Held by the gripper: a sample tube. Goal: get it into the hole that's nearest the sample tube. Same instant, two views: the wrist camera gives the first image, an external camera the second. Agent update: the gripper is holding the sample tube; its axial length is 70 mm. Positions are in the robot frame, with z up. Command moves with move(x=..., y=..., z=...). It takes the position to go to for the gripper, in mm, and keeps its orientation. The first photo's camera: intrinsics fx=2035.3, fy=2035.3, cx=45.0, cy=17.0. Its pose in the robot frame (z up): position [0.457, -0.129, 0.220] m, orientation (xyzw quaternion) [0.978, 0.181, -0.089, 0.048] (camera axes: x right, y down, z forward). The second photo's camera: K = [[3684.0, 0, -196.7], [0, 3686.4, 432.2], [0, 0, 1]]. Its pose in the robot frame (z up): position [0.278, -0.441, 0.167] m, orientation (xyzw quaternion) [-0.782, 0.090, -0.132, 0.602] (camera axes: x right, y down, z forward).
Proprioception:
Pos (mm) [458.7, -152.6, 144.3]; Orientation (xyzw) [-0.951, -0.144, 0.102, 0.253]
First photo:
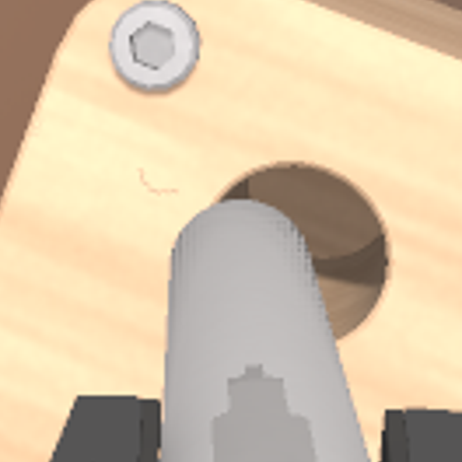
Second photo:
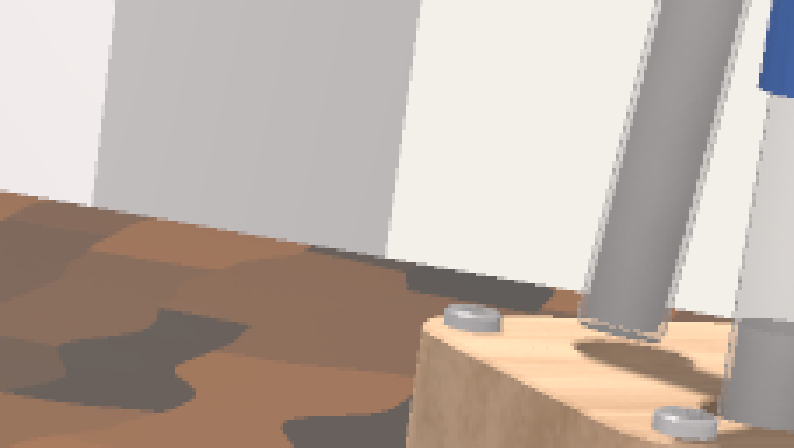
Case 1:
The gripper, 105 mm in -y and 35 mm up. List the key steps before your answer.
Now at [458.7, -152.6, 144.3]
Move by [0.0, -105.0, 35.0]
x: 458.7 + 0.0 = 458.7
y: -152.6 - 105.0 = -257.6
z: 144.3 + 35.0 = 179.3
Answer: move(x=458.7, y=-257.6, z=179.3)

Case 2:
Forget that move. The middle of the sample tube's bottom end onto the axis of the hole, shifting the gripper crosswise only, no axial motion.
move(x=461.4, y=-151.4, z=144.3)
